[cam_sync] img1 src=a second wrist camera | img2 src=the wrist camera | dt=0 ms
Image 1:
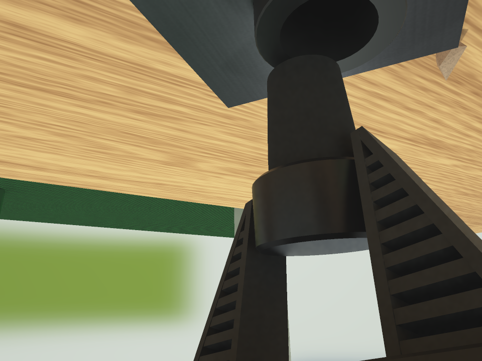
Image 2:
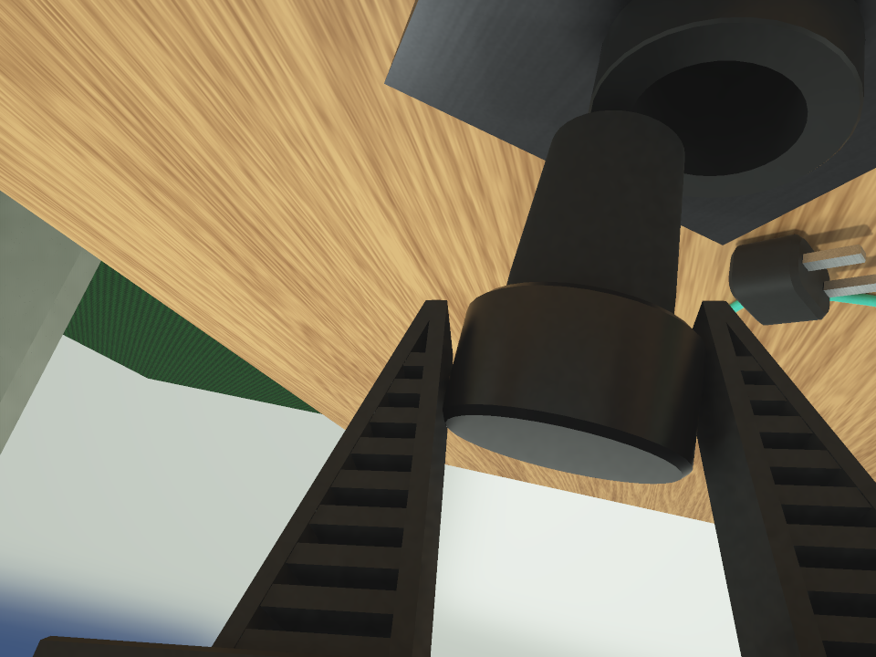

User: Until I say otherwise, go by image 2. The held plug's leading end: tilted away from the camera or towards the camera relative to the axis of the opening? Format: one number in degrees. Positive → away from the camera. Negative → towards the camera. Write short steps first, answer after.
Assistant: Leading end at (615, 155)
30 mm back along its center line: (581, 334)
If it were straight, that would be at (581, 331)
The difference has a component of 3.1 px away from the camera
At about 2.93 px/mm, that's 3.1 / 2.93 = 1.1 mm
Its rear end leans asin(1.1 / 30) = 2° that way, so its leading end points towards the camera
Final answer: -2
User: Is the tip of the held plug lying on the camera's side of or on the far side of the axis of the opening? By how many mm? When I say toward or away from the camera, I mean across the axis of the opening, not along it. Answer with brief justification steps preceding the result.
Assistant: Image 2: leading end at (615, 155), opening at (713, 124)
Image 1: leading end at (303, 78), opening at (327, 33)
Let g be the gap along the axis, d the offset away from image 2's camera, and s the offset to the right in image 2
s ≈ -13.1 mm
In image 2 it looks 4.4 mm out along the axis: 0.74 g + 0.66 d + 0.06 s = 4.4
In image 1 it looks -8.1 mm across the axis (right is positive): 0.62 d + 0.78 s = -8.1
Solving: g = 4.0 mm, d = 3.4 mm
Final answer: 3.4 mm to the far side
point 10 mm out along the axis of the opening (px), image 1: (332, 66)
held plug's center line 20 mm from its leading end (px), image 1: (311, 144)
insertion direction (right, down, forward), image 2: [0.26, -0.90, 0.35]
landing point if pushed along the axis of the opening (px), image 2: (619, 136)
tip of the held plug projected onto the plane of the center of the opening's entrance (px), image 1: (302, 67)
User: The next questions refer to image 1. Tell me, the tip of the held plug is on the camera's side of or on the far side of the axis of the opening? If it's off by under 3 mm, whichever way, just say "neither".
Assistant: far side
